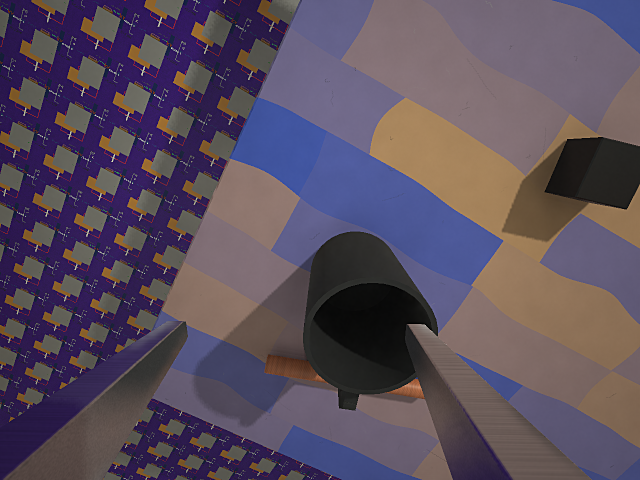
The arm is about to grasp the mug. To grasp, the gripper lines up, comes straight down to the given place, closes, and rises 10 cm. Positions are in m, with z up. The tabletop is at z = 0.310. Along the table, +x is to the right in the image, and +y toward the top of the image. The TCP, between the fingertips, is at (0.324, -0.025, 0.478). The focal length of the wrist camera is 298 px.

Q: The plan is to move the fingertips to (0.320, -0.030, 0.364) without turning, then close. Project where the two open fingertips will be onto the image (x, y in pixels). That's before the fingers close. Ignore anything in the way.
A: (252, 248) and (360, 249)

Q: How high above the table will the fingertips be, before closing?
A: 0.054 m

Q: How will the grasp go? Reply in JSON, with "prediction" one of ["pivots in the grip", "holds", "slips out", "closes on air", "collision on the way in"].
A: {"prediction": "collision on the way in"}
